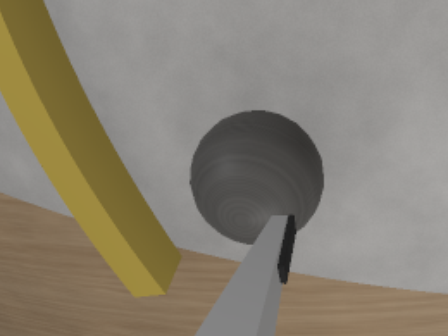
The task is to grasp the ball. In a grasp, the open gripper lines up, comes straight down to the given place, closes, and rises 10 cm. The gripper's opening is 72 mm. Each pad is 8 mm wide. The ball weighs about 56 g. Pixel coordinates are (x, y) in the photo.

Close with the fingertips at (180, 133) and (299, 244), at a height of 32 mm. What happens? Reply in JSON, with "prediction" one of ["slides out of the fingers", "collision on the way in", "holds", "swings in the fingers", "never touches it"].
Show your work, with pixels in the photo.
Way in: clear.
The fingers overlap it by 24 mm from their tips.
Width at the pads: 54 mm
Once gripped, the pads press on it about 15° from head-on.
Weight: about 56 g
Center of mass: (257, 177), 8 mm horizontally from the middle of where it's gripped
The pads can hold that.
Answer: {"prediction": "holds"}
